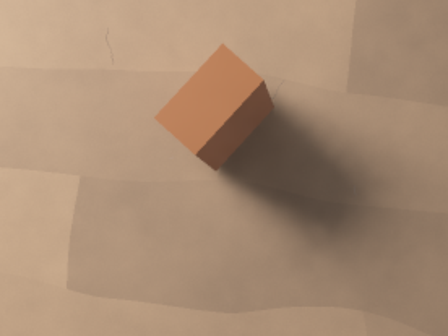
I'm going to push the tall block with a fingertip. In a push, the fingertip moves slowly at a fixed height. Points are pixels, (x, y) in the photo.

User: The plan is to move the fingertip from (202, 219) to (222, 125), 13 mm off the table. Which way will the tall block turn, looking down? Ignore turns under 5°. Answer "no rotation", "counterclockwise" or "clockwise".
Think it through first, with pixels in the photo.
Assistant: In the photo, it goes mostly up.
The center of mass is at (219, 112). Projected to the push's height, it's at (224, 119).
The push's line passes through the center of mass.
Pushing up, through the center of mass, slides it with almost no turn.
Answer: no rotation
